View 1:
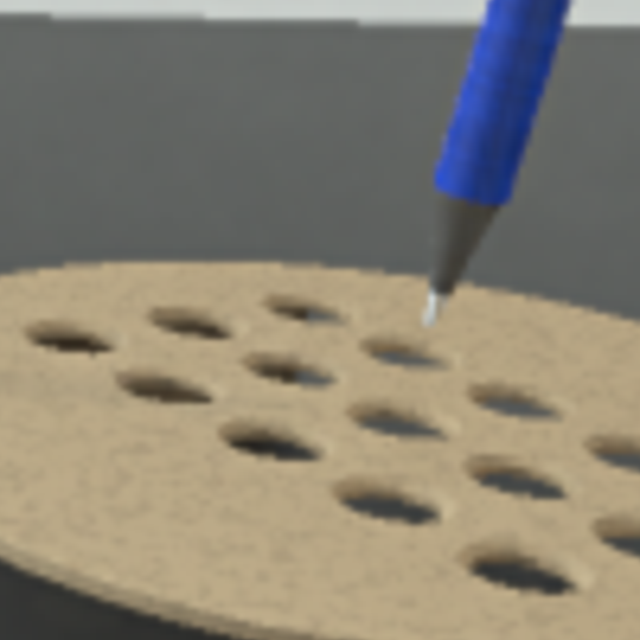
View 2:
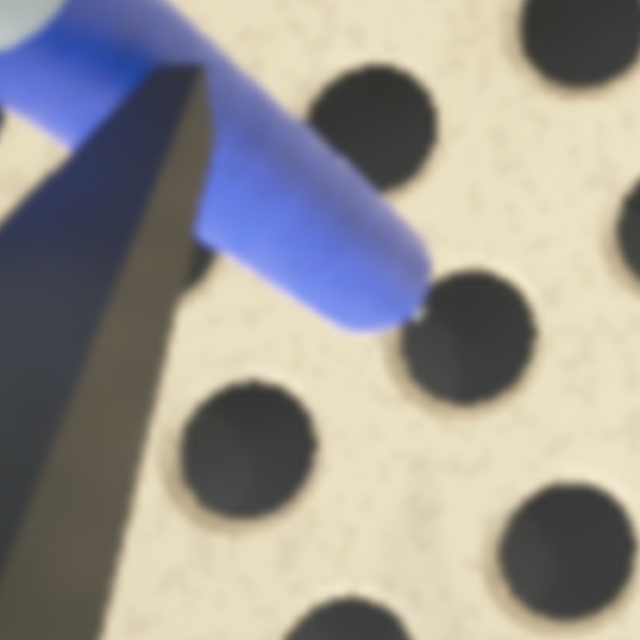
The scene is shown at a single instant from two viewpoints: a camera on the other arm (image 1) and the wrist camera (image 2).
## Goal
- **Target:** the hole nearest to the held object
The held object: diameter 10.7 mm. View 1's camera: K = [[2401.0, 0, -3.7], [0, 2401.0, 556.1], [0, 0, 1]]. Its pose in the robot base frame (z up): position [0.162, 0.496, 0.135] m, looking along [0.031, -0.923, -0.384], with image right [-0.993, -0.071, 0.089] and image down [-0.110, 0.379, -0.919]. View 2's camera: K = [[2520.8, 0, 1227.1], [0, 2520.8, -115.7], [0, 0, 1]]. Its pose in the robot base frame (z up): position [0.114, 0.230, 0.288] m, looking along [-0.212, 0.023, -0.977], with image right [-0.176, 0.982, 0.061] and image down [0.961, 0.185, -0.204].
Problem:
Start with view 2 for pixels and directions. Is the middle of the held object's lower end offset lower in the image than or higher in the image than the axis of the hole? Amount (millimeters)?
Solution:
higher, 2.1 mm

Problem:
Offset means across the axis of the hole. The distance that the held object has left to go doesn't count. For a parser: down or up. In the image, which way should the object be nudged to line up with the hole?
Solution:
down

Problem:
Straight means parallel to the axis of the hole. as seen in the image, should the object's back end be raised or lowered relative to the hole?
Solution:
it should be lowered.

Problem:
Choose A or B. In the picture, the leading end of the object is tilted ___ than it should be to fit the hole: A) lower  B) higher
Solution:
A

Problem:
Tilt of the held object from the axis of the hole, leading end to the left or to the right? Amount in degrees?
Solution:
left, 2°

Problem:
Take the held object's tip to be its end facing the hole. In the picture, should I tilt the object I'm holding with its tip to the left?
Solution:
No
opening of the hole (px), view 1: [403, 419]
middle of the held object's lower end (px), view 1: [429, 325]
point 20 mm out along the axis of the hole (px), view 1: [425, 283]
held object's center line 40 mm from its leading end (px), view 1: [515, 47]
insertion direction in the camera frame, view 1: [-0.09, 0.92, 0.38]
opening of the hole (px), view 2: [464, 336]
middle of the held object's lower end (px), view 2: [417, 309]
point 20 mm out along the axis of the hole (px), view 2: [414, 330]
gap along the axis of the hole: 13.6 mm
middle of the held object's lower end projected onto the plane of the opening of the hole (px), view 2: [451, 315]
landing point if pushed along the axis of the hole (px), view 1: [414, 416]
